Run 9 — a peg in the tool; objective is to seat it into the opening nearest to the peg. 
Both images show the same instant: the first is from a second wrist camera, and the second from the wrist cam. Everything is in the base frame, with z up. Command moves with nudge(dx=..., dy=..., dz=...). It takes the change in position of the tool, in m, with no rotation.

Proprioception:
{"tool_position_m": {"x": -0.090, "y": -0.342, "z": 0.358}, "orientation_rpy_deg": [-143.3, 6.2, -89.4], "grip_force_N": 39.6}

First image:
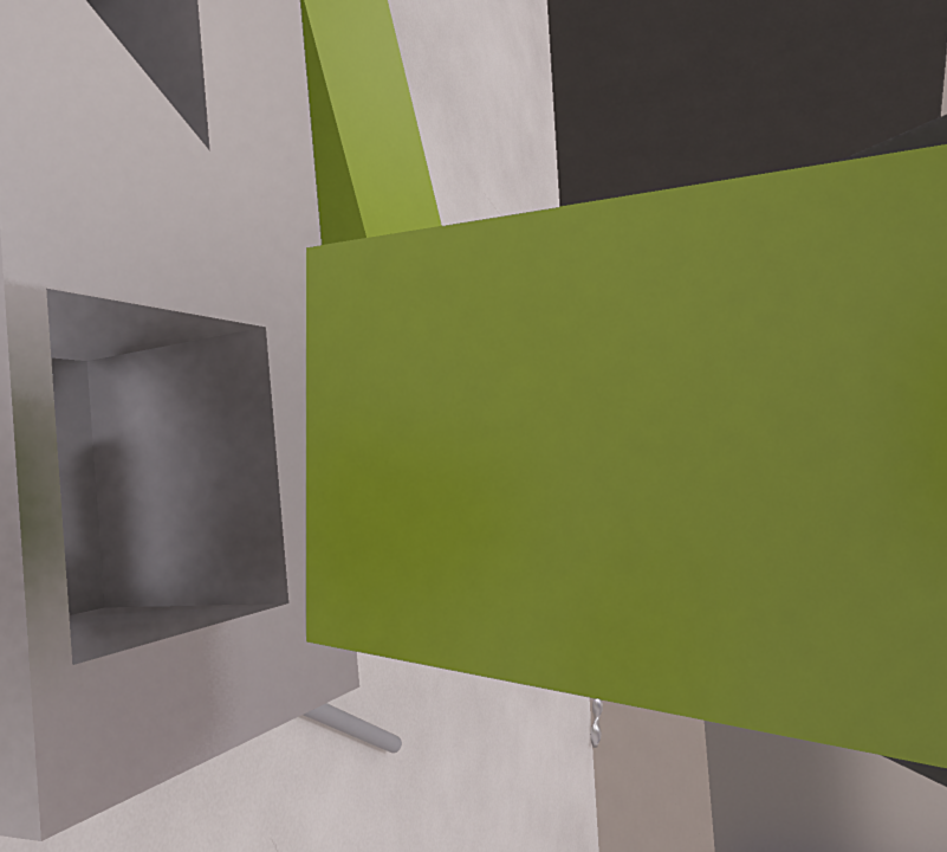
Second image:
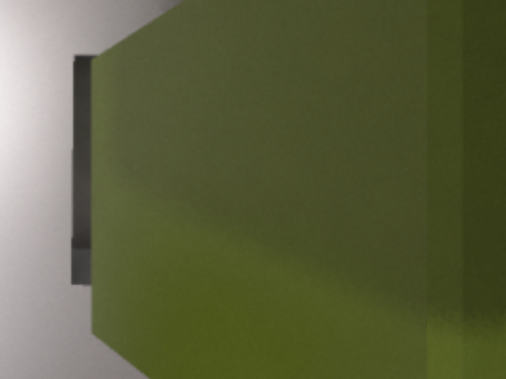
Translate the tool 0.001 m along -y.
nudge(dx=0.000, dy=-0.001, dz=0.000)
